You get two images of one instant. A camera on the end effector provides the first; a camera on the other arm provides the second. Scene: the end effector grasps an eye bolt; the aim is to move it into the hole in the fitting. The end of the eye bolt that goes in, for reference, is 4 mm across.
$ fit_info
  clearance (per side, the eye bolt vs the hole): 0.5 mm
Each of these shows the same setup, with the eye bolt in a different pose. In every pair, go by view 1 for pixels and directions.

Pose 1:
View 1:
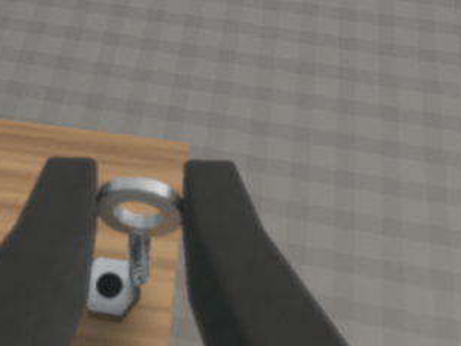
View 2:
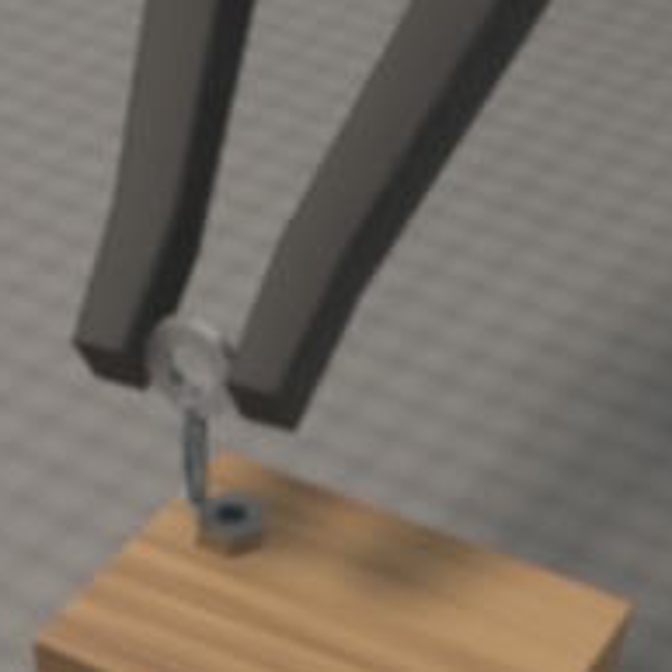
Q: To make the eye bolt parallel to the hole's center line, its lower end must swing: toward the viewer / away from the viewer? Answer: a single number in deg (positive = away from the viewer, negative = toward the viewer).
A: 2

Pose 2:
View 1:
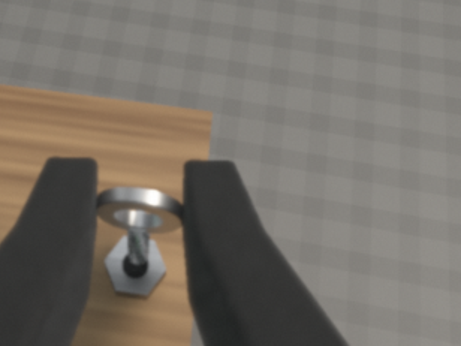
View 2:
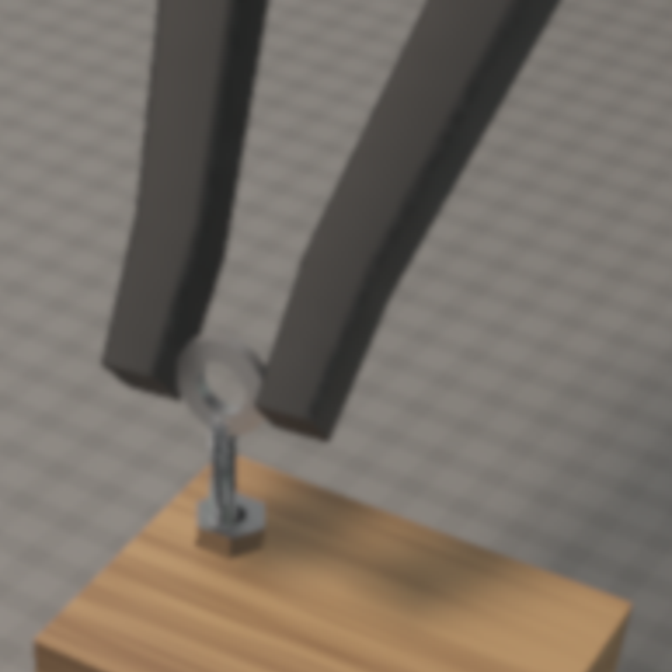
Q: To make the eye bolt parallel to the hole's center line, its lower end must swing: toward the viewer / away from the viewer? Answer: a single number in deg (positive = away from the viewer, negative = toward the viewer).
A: 0

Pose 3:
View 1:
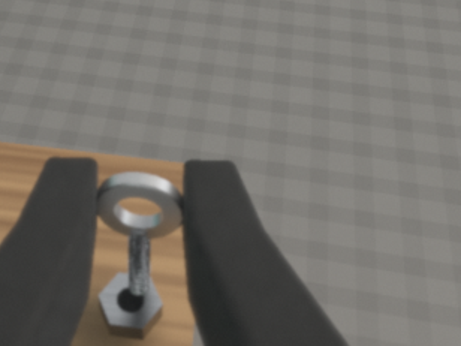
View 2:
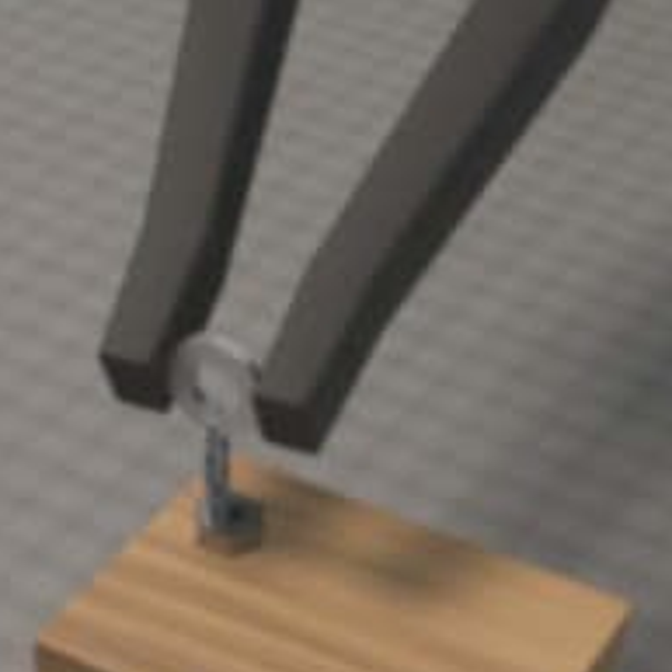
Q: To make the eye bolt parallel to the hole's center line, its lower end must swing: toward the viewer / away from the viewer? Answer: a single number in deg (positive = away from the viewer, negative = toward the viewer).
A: 0

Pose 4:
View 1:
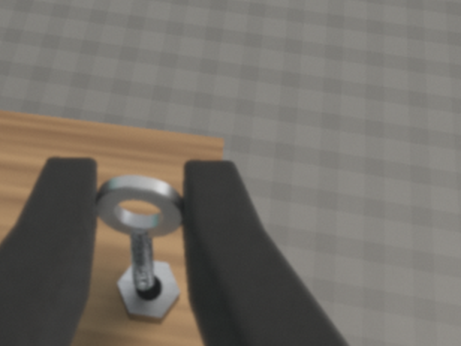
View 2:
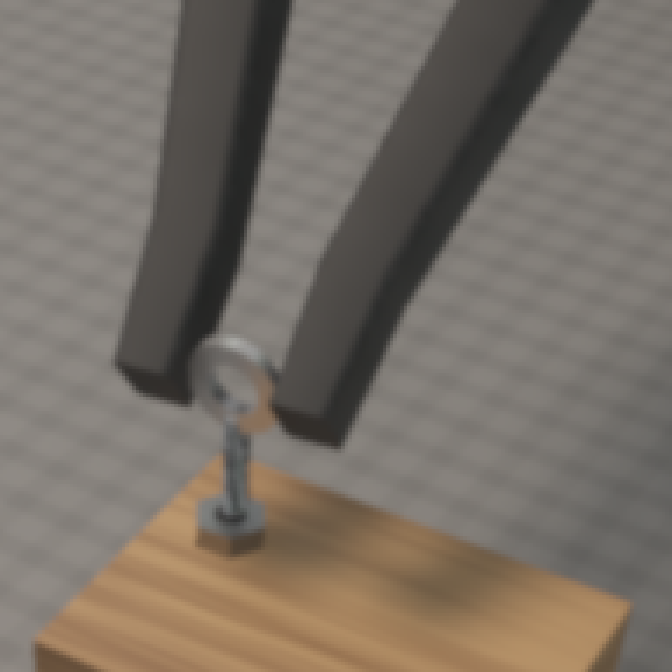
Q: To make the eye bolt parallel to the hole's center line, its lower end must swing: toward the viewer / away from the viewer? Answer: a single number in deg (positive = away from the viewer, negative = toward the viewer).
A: 8

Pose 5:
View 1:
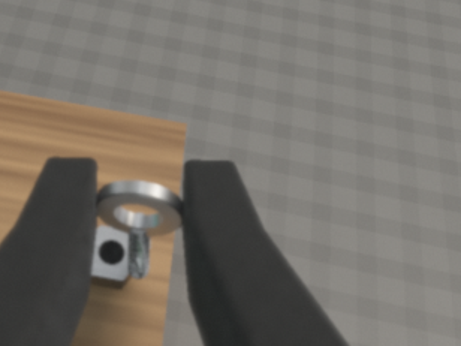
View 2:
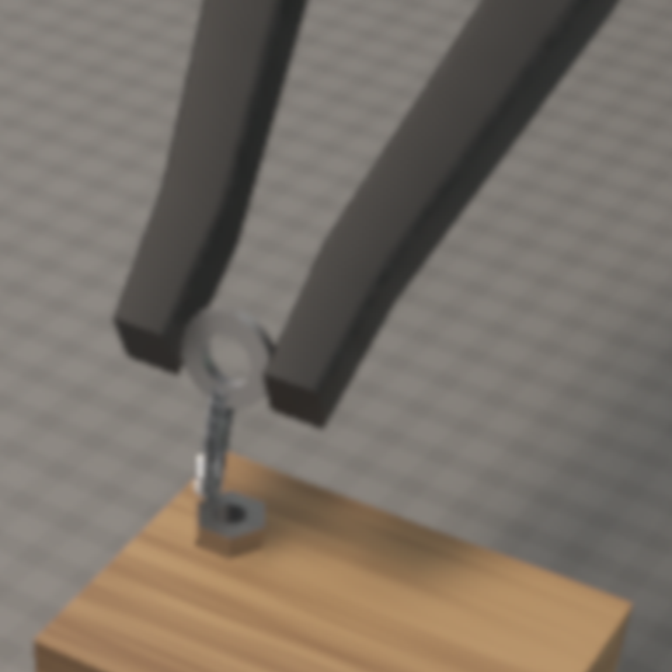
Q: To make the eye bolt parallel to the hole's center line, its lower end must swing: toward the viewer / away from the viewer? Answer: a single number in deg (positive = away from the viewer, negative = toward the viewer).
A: -4
